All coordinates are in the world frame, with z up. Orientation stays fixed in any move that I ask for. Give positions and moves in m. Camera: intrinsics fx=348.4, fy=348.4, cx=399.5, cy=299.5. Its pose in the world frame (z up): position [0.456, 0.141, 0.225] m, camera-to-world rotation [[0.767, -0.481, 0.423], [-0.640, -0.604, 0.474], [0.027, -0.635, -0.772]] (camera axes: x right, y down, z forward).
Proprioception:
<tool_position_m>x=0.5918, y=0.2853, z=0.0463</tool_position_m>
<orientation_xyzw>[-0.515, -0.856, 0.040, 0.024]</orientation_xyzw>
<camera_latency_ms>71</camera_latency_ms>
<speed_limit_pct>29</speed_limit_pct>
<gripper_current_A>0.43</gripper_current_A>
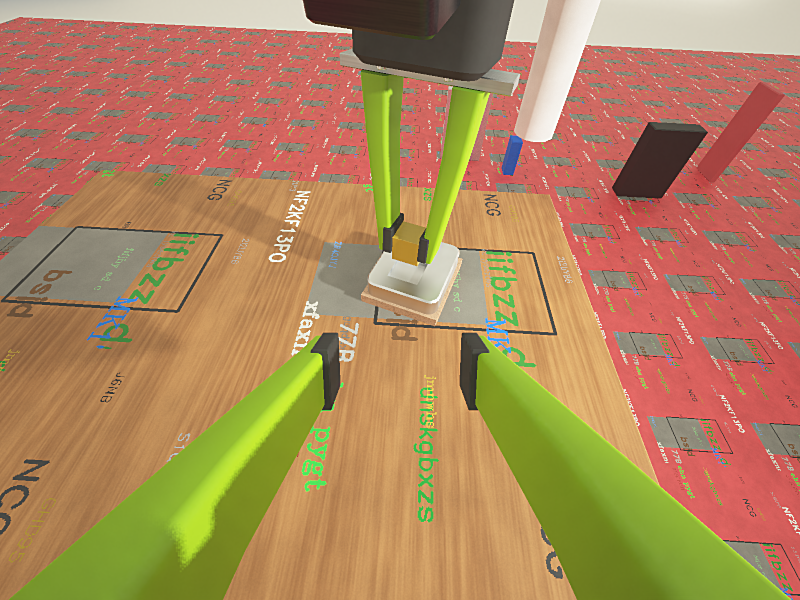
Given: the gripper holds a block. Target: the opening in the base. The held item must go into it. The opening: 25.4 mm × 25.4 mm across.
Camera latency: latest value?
71 ms
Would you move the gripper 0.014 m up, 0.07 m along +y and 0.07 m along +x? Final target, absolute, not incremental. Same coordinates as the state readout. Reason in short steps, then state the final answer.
Now at x=0.5918, y=0.2853, z=0.0463
Move by x=0.0700, y=0.0700, z=0.0140
x: 0.5918 + 0.0700 = 0.6618
y: 0.2853 + 0.0700 = 0.3553
z: 0.0463 + 0.0140 = 0.0603
Answer: x=0.6618, y=0.3553, z=0.0603
